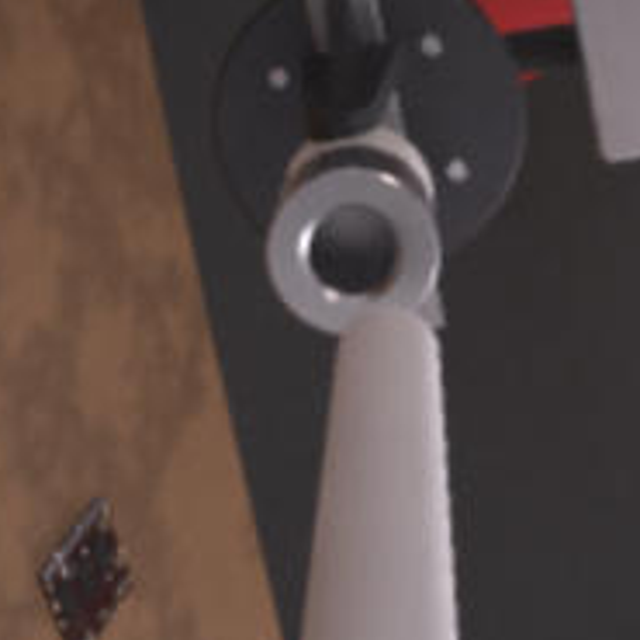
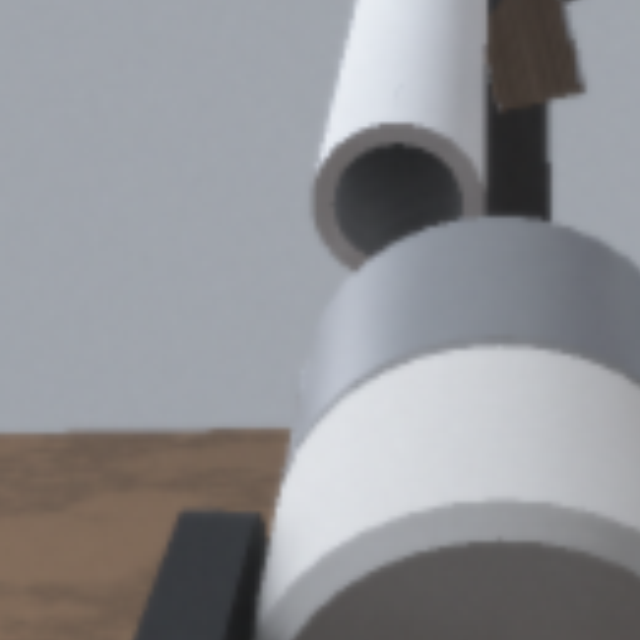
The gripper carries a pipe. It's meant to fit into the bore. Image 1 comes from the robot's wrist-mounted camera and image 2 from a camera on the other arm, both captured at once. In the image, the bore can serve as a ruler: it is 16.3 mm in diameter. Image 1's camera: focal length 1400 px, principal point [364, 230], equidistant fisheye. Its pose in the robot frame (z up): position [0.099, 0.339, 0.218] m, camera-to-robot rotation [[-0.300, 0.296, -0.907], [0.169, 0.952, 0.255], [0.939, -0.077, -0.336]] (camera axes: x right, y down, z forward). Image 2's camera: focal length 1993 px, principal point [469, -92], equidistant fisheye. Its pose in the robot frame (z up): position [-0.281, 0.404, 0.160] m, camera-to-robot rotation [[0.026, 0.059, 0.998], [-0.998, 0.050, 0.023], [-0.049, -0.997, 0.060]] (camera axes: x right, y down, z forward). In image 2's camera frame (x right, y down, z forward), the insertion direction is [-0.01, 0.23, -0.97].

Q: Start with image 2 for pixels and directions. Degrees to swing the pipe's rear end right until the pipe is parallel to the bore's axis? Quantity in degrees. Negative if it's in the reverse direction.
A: 0
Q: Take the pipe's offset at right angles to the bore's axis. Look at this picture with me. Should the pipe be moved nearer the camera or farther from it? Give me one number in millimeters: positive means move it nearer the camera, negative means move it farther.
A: -4.2 mm
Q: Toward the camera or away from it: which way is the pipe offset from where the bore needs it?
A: Toward
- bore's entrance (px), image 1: [352, 254]
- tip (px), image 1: [388, 352]
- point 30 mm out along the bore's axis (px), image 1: [346, 307]
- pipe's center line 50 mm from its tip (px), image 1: [383, 489]
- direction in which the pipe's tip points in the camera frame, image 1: [0.03, -0.26, 0.96]
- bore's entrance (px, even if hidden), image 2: [499, 394]
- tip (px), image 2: [398, 204]
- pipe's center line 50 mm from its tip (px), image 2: [417, 47]
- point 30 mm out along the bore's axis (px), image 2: [498, 247]
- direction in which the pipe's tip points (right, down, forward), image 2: [-0.01, 0.22, -0.98]
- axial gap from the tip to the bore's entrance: 29.0 mm
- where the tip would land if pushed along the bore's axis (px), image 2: [381, 340]
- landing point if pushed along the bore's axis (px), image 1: [388, 297]
